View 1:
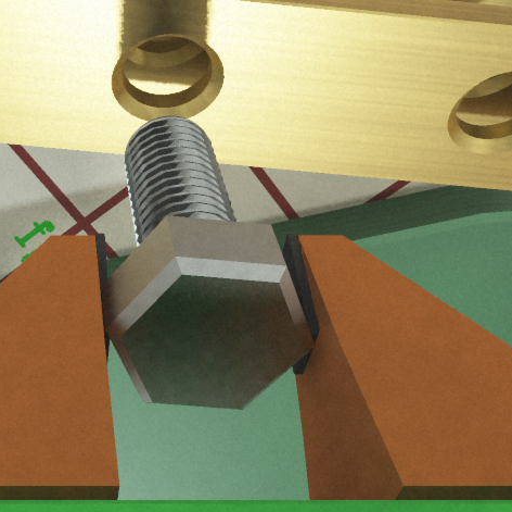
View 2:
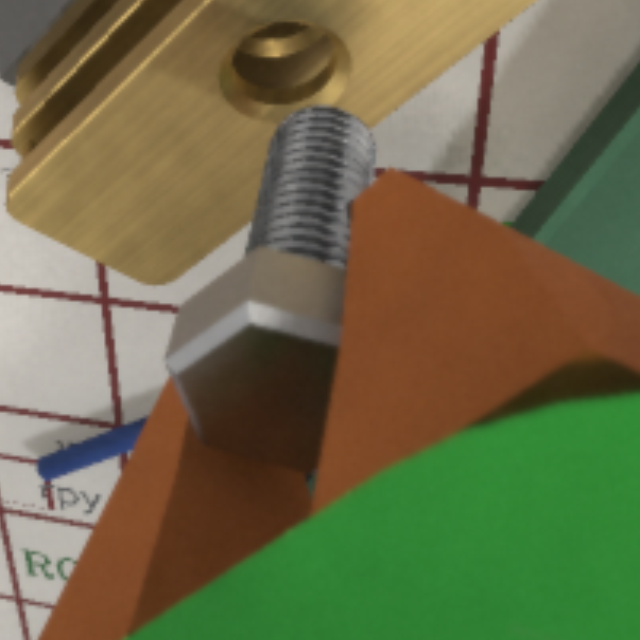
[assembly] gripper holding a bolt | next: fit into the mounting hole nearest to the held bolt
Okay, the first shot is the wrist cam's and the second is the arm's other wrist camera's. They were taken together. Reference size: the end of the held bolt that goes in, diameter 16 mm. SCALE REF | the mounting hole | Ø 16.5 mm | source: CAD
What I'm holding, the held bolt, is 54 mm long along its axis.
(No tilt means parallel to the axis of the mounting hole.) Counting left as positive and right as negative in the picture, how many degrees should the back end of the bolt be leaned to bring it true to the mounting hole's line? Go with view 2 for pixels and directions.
-10°
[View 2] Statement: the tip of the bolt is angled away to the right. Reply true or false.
true
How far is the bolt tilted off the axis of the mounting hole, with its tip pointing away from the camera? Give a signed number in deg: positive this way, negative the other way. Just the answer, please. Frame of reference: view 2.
+13
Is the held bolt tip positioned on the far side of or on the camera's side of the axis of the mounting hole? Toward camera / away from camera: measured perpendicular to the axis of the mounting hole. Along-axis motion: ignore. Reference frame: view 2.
far side
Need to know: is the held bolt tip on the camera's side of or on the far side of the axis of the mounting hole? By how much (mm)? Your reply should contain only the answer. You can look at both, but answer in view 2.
far side, 4 mm
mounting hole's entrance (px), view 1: [167, 80]
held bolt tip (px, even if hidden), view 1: [167, 154]
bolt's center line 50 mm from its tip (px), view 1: [208, 325]
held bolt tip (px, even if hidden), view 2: [322, 147]
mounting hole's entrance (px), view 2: [284, 73]
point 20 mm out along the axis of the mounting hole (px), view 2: [296, 165]
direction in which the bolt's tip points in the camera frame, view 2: [0.22, -0.66, 0.72]
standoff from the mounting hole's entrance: 13 mm
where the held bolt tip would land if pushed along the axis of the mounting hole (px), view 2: [314, 89]
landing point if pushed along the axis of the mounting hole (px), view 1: [163, 105]
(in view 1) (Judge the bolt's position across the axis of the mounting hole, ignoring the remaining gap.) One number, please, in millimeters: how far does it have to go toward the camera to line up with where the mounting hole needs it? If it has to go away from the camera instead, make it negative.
+6 mm
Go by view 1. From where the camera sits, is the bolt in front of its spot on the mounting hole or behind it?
behind
